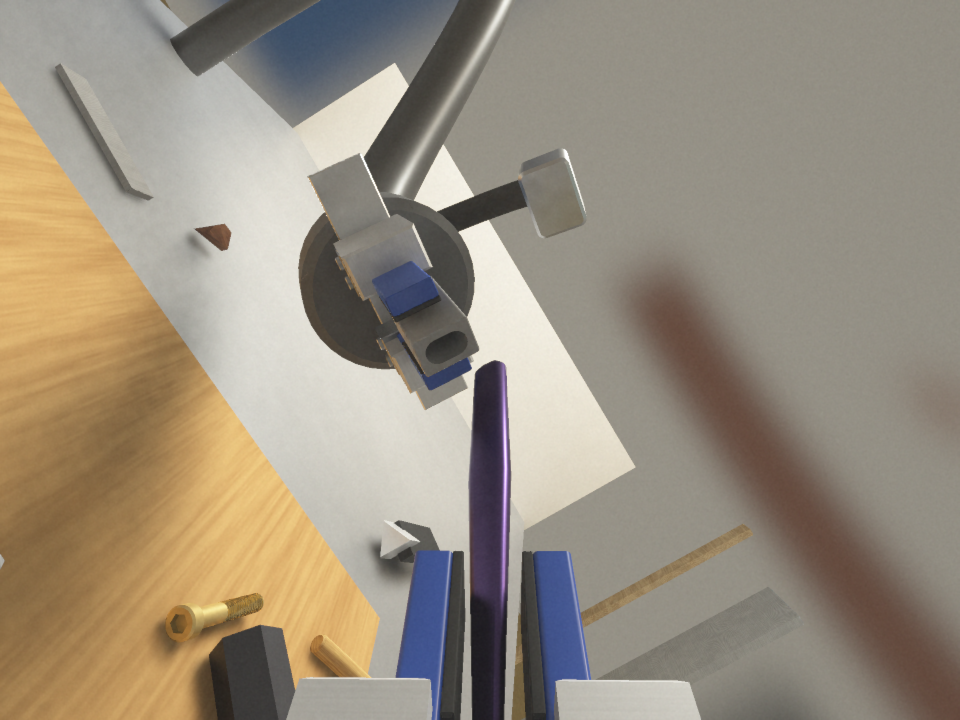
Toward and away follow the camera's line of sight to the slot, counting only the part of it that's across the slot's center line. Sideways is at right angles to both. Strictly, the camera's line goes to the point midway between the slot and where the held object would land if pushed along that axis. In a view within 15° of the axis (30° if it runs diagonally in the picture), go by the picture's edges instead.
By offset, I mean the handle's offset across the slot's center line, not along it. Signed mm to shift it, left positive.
7.1 mm
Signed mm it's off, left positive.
-7.1 mm
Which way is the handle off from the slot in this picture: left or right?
right
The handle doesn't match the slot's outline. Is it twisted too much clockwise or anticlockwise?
anticlockwise
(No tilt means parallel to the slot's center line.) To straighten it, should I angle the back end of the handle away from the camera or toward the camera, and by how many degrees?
Away from the camera, 14 degrees
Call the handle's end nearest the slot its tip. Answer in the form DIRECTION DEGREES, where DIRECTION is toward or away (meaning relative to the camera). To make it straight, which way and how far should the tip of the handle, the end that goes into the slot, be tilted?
toward 14
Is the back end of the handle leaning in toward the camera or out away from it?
toward
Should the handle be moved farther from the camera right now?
No
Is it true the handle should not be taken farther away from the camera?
Yes
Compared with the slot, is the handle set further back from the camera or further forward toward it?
Further back
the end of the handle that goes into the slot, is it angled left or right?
right
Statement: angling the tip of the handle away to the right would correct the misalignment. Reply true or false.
false
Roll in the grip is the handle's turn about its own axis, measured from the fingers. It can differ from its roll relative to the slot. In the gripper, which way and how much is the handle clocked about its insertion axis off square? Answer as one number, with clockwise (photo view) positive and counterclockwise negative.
-27°
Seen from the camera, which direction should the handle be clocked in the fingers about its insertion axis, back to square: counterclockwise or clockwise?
clockwise
